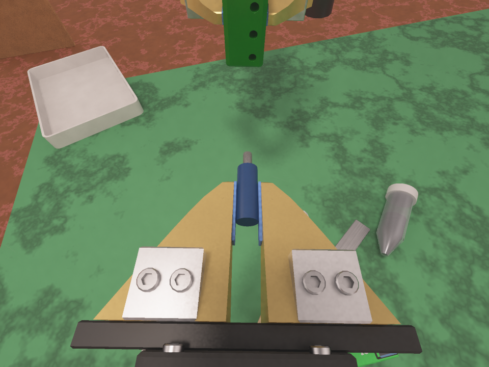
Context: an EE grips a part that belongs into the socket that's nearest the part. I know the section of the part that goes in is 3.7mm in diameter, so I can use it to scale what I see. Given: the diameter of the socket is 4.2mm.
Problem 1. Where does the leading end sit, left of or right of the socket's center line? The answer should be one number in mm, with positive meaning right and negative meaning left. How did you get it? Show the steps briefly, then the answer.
Leading end at (247, 154), socket at (252, 57)
Gap along the axis ≈ 64.5 mm
Pushed straight in, it lands at (249, 58)
Its miss has a component of 3.1 px left
Scale that way ≈ 1.84 px/mm
Offset = 3.1 / 1.84 = 1.7 mm
So: -1.7
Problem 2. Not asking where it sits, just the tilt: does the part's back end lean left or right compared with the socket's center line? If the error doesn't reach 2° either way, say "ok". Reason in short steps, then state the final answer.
Leading end at (247, 154)
20 mm back along its center line: (247, 197)
If it were straight, that would be at (246, 198)
The difference has a component of 0.5 px right
At about 2.73 px/mm, that's 0.5 / 2.73 = 0.2 mm
Its back end leans asin(0.2 / 20) = 1° that way, so its leading end points left
So: ok
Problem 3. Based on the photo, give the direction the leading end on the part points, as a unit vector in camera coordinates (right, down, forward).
[0.01, -0.85, 0.53]
